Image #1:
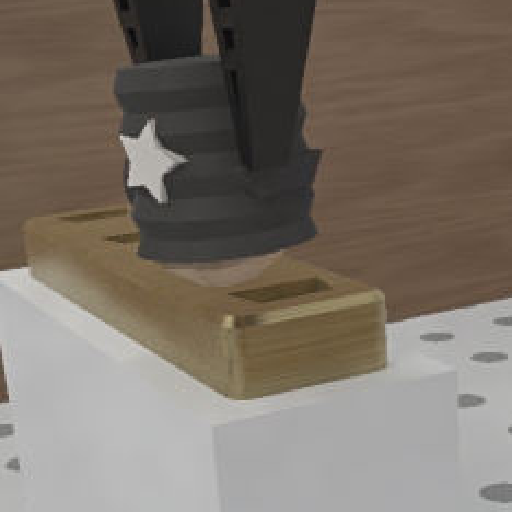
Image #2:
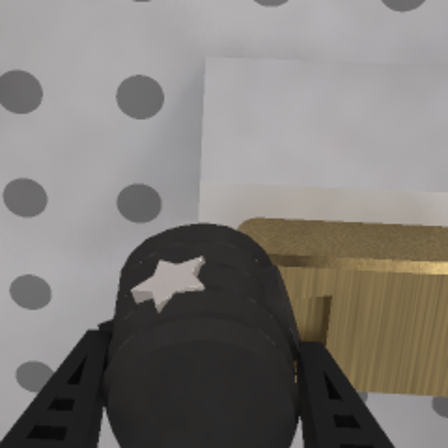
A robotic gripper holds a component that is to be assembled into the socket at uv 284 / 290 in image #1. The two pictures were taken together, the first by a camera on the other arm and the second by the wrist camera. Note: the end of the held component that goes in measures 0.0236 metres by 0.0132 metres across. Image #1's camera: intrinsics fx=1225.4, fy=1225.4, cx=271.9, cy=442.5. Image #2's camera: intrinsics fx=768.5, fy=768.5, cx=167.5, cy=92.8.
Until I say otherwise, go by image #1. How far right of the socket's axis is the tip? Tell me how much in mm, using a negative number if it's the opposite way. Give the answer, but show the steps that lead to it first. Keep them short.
Tip at [232, 280], socket at [284, 290]
Gap along the axis ≈ 10.7 mm
Pushed straight in, it lands at [237, 332]
Its miss has a component of 50.3 px left
Scale that way ≈ 4.68 px/mm
Offset = 50.3 / 4.68 = 10.7 mm
=> -10.7

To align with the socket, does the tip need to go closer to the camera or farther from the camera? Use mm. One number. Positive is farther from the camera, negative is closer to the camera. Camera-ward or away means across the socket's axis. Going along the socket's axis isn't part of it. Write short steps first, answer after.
Image #1: tip at [232, 280], socket at [284, 290]
Image #2: tip at [200, 275], socket at [299, 333]
Let g be the gap along the axis, d the offset away from image #1's camera, and s the offset to the right in image #1
s ≈ -10.7 mm
In image #1 it looks 2.7 mm out along the axis: 0.97 g + 0.23 d = 2.7
In image #2 it looks -19.8 mm across the axis (right is positive): 0.81 d - 0.59 s = -19.8
Solving: g = 10.4 mm, d = -32.2 mm
=> 32.2

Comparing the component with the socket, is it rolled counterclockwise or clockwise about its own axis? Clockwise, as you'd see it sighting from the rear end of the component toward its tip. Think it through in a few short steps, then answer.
Across its tip, its midline runs from [213, 286] to [250, 274]
Matched to the socket, that would run from [208, 285] to [256, 275]
So it's rolled about 20° counterclockwise
=> counterclockwise
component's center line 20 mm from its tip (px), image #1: [220, 178]
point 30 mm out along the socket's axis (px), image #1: [274, 155]
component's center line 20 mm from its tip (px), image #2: [200, 334]
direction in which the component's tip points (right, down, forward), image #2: [0.04, -0.36, 0.93]
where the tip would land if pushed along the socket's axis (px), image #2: [201, 248]
